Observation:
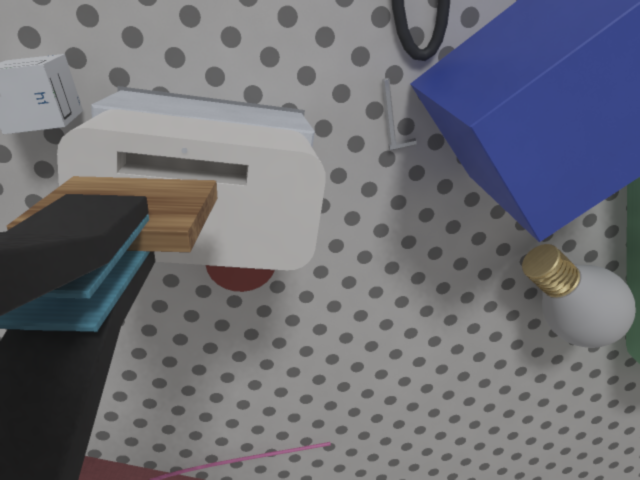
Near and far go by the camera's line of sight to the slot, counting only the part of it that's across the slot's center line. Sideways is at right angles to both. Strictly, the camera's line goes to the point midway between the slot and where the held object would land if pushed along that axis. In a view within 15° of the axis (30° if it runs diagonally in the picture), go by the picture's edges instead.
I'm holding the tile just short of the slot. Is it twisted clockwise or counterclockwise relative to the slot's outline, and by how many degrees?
Counterclockwise, 7 degrees.

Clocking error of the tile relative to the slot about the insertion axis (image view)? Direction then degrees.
CCW 7 deg

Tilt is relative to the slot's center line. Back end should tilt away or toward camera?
toward

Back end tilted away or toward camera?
away

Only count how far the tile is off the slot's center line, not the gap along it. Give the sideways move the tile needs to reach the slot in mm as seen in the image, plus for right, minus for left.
+7.8 mm

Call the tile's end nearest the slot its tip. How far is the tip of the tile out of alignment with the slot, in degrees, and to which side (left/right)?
5 degrees, right

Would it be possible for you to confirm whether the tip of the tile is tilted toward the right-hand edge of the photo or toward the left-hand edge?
It is tilted toward the right-hand edge.

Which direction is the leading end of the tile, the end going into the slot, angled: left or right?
right
